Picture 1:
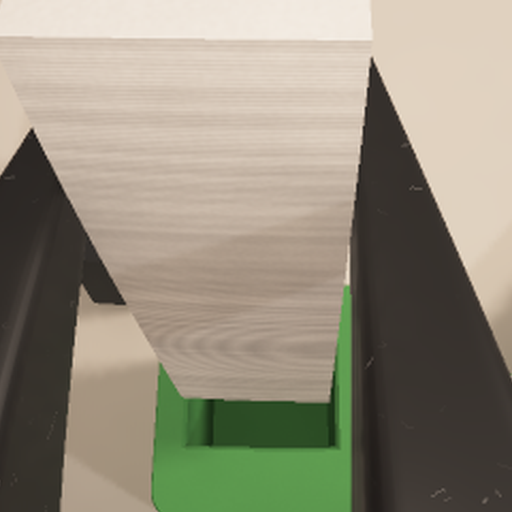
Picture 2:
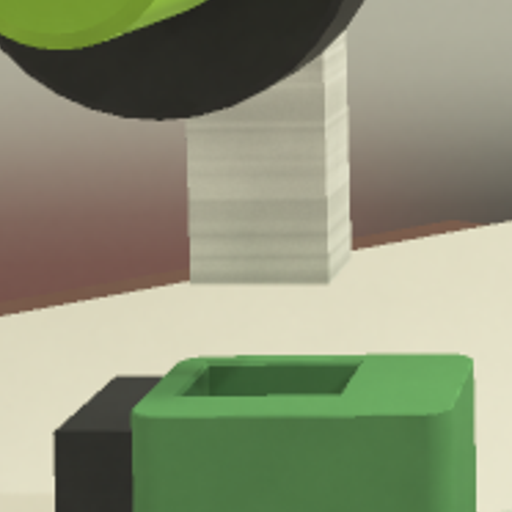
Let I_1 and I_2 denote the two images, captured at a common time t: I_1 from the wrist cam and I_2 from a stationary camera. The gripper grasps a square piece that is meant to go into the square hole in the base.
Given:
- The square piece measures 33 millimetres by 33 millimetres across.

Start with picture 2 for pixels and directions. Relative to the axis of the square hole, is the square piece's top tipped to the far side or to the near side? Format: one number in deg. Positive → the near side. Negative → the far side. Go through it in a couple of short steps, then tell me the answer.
If it were straight, the square piece would be seen about 80° from end-on
It's seen about 80° from end-on
Its top leans 80 - 80 = 0°
=> 0
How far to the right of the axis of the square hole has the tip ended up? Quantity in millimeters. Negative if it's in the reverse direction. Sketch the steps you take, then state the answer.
Tip at (272, 272), square hole at (271, 377)
Gap along the axis ≈ 24.9 mm
Pushed straight in, it lands at (275, 373)
Its miss has a component of 4.2 px right
Scale that way ≈ 4.17 px/mm
Offset = 4.2 / 4.17 = 1.0 mm
=> 1.0
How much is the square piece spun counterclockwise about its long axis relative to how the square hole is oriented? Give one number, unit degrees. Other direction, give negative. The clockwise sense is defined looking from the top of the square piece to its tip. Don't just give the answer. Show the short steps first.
Across its tip, its midline runs from (205, 273) to (340, 272)
Matched to the square hole, that would run from (205, 273) to (340, 271)
So it's rolled about 1° clockwise
=> -1
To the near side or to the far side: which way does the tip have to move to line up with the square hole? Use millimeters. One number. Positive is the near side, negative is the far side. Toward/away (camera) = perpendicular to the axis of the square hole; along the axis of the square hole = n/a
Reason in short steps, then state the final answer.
Picture 2: tip at (272, 272), square hole at (271, 377)
Picture 1: tip at (257, 332), square hole at (261, 377)
Let g be the gap along the axis, d the offset away from picture 2's camera, and s the offset to the right in picture 2
s ≈ 1.0 mm
In picture 2 it looks 25.2 mm out along the axis: 0.98 g + 0.21 d = 25.2
In picture 1 it looks 10.5 mm out along the axis: 0.26 g + 0.96 d - 0.02 s = 10.5
Solving: g = 24.8 mm, d = 4.2 mm
=> 4.2
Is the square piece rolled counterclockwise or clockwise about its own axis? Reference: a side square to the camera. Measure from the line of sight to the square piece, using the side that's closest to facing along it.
clockwise
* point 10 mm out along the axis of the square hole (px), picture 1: (259, 367)
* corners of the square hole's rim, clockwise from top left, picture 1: (193, 309), (332, 310), (336, 446), (185, 444)
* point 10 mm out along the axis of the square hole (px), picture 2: (270, 336)
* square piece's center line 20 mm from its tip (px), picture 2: (270, 190)
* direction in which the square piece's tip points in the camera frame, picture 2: [0.02, 1.00, 0.07]
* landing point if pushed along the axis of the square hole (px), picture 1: (262, 362)
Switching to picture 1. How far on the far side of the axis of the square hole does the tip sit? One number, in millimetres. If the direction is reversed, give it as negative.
4.2
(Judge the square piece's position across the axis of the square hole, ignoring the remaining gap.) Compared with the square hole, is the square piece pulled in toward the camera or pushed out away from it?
Pushed out
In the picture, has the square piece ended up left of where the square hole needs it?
No
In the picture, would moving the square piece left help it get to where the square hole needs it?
Yes
